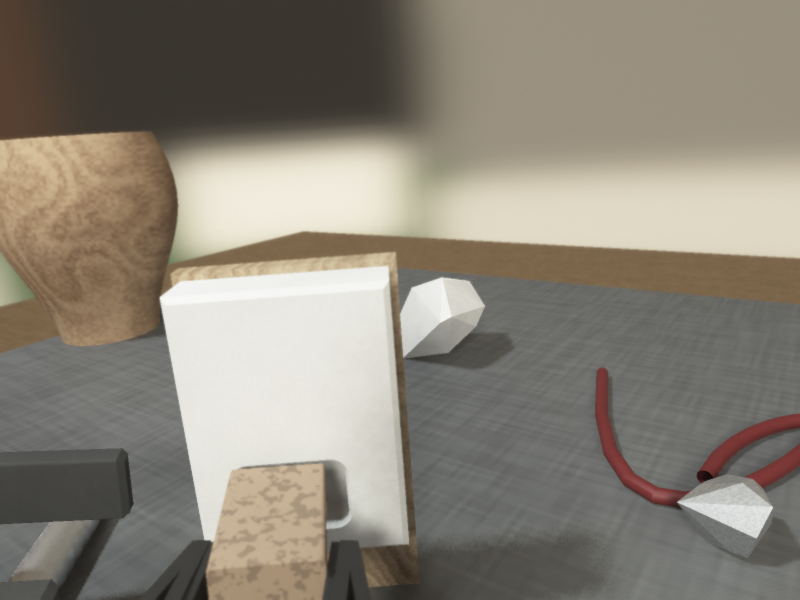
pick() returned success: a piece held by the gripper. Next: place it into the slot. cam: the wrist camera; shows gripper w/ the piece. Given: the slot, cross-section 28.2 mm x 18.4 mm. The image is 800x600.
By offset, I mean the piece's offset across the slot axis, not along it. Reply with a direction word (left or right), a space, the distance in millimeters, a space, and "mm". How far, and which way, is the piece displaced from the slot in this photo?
left 3.7 mm
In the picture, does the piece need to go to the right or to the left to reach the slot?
It needs to go to the right.
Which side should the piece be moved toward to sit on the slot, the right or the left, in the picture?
right
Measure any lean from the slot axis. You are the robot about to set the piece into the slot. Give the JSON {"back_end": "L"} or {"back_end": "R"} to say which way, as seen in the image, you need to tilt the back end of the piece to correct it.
{"back_end": "L"}
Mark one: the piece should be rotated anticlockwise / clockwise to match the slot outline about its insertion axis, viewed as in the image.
anticlockwise
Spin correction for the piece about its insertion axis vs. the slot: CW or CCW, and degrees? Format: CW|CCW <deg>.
CCW 4
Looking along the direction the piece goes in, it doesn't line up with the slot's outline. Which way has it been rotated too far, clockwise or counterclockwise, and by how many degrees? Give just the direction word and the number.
clockwise 4
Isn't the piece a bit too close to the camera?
Yes
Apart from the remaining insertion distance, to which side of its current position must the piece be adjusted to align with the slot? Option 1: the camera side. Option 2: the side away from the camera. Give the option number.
2
